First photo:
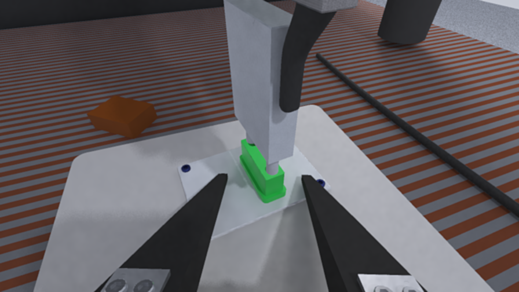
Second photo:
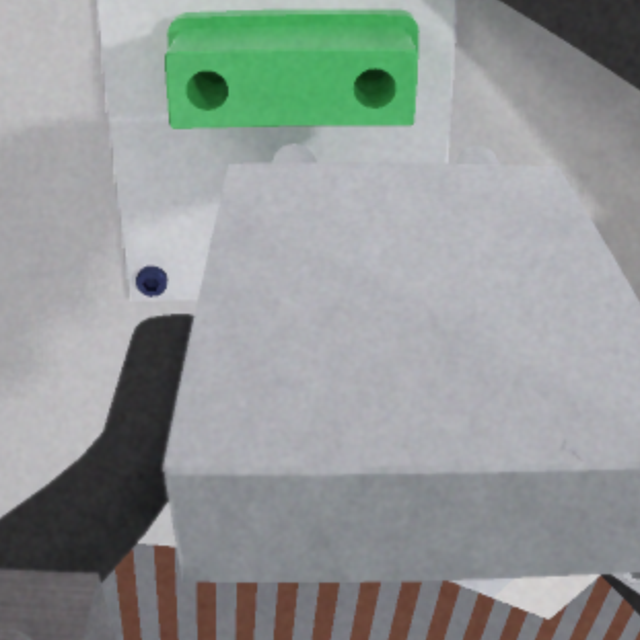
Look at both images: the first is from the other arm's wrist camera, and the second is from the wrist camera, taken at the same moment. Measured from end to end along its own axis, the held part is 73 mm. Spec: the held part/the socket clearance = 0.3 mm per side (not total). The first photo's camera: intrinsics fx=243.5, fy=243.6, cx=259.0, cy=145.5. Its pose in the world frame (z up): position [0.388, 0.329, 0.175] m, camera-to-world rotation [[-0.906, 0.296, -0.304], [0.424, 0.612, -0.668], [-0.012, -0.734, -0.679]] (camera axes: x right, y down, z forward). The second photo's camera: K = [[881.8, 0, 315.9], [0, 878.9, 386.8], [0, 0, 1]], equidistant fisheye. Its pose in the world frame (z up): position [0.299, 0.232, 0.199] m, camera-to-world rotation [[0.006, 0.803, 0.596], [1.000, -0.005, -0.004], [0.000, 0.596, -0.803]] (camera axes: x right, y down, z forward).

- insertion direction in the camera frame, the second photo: [0.00, -0.60, 0.80]
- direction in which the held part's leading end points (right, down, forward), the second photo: [0.00, -0.60, 0.80]
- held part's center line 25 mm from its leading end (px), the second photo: (400, 239)
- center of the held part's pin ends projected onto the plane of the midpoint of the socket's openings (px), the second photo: (379, 126)
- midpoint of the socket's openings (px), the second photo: (290, 88)
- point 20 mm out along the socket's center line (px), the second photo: (287, 130)
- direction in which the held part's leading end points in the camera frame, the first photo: [0.01, 0.73, 0.68]
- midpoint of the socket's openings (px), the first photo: (261, 155)
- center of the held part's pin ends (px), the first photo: (261, 155)
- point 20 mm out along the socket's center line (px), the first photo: (260, 131)
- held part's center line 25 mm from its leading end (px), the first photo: (260, 118)
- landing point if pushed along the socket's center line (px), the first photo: (261, 173)
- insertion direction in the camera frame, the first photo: [0.01, 0.73, 0.68]
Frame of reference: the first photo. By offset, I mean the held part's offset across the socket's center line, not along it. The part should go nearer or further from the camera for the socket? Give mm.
Further, 15.5 mm.
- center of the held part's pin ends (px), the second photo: (385, 162)
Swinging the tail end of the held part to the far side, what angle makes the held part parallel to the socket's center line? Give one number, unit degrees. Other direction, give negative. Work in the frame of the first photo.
0.0
